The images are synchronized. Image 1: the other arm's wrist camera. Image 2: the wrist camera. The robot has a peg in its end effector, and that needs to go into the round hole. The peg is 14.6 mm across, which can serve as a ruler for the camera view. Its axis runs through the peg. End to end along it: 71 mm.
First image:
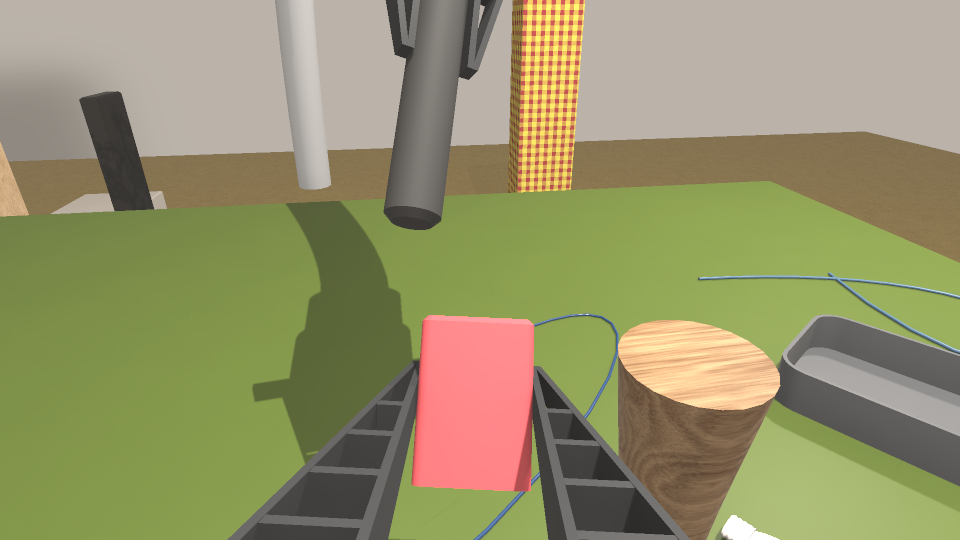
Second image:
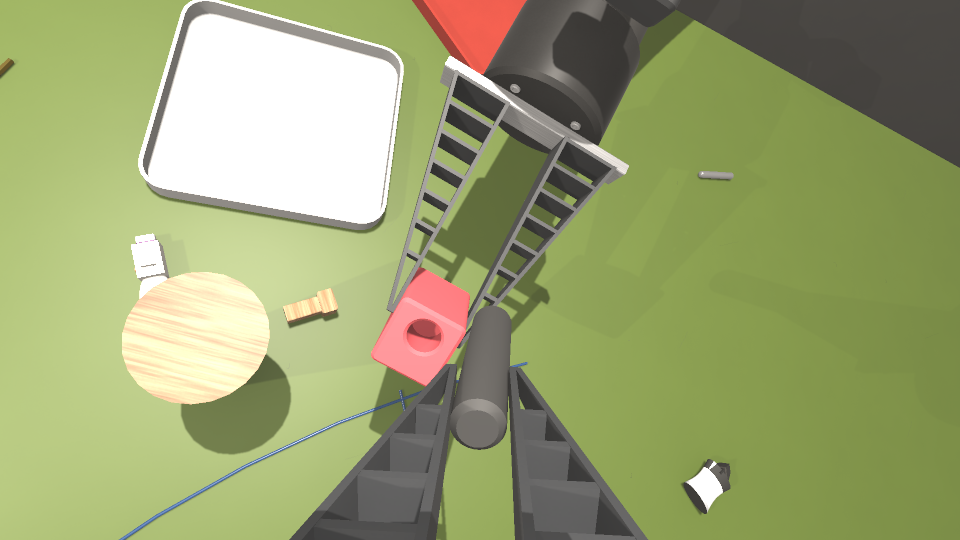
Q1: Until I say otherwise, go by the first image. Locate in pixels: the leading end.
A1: [411, 223]

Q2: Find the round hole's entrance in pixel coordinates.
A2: [476, 321]

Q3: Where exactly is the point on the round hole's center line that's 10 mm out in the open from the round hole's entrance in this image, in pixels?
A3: [477, 288]

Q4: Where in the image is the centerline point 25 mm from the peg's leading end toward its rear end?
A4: [423, 132]

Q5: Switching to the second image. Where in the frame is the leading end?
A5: [492, 321]

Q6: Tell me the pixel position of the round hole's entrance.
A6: [423, 337]

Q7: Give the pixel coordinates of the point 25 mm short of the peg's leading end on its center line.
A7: [488, 349]

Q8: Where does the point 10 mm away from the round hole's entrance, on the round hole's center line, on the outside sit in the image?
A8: [420, 348]

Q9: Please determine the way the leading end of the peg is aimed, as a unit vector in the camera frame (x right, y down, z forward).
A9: [0.09, -0.27, 0.96]

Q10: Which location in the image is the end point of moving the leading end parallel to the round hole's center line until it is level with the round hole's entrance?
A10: [492, 302]

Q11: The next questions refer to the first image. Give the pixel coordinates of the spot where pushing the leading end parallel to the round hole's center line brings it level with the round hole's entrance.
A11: [405, 304]

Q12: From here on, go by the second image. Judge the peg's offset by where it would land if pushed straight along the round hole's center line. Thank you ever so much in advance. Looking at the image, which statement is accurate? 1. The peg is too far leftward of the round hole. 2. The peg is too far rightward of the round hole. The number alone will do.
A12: 2

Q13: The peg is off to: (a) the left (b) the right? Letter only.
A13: b

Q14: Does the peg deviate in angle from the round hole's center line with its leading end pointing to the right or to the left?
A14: right

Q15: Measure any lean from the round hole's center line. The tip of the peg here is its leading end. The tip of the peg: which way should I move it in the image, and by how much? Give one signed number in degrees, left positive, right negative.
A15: 3.0°

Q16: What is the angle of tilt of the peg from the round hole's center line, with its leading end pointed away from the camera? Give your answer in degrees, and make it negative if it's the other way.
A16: +1.1

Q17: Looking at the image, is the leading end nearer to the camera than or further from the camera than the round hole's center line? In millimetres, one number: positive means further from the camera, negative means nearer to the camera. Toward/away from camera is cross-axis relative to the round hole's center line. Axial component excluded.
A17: -21.3

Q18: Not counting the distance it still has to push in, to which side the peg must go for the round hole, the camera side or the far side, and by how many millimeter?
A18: To the far side, 21.3 mm.

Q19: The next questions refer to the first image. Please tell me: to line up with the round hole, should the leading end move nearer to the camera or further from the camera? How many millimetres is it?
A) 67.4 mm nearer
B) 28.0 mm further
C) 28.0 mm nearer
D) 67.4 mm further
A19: B

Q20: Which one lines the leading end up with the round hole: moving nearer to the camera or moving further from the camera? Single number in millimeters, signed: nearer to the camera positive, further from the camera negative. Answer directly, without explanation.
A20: -28.0
